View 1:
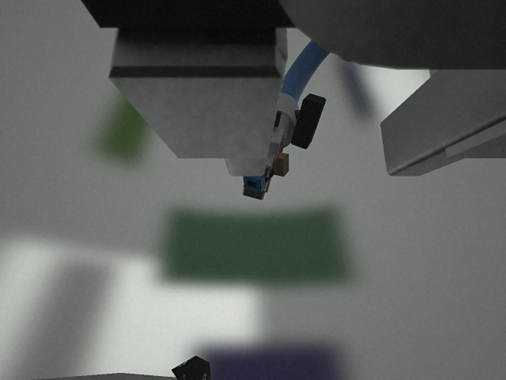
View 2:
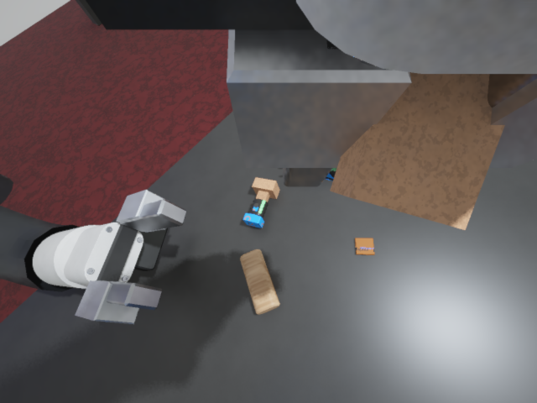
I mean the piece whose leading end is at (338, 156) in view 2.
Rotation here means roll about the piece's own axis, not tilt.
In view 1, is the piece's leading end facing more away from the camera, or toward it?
toward

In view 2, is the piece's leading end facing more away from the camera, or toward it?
away

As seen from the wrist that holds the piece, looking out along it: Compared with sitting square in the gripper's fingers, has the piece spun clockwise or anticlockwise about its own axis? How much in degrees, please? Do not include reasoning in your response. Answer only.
clockwise, 16°

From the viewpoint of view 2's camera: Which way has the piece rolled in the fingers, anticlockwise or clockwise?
clockwise
